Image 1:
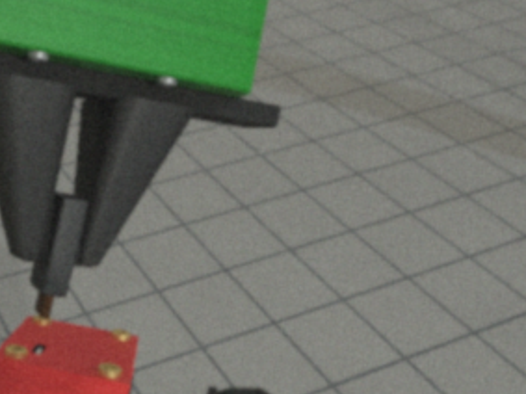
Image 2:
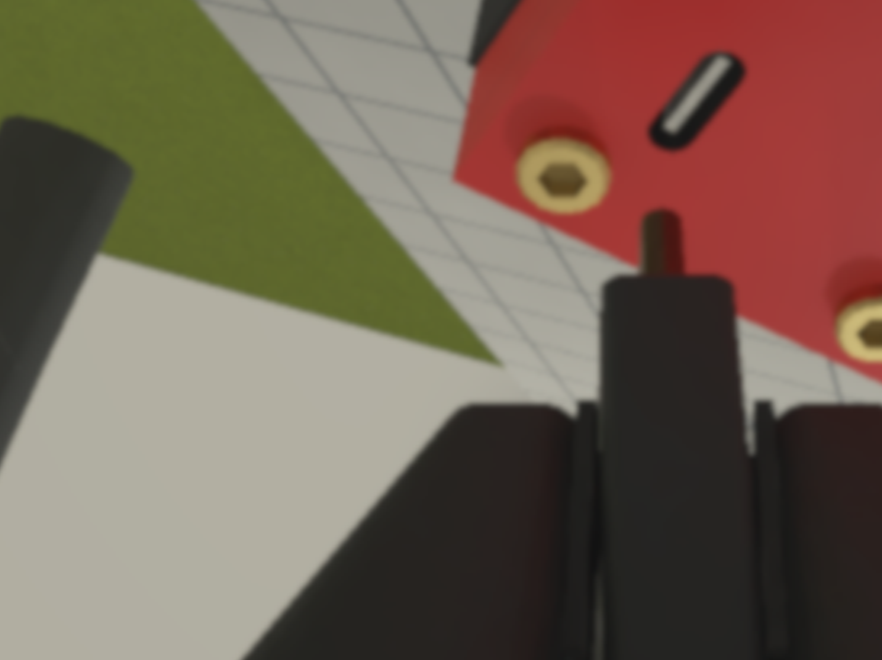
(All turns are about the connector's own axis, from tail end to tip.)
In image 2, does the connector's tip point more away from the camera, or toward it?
Away
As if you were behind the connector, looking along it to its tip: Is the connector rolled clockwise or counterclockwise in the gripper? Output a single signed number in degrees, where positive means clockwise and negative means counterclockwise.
+3
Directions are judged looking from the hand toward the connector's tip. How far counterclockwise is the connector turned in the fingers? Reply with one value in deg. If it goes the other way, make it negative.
-3
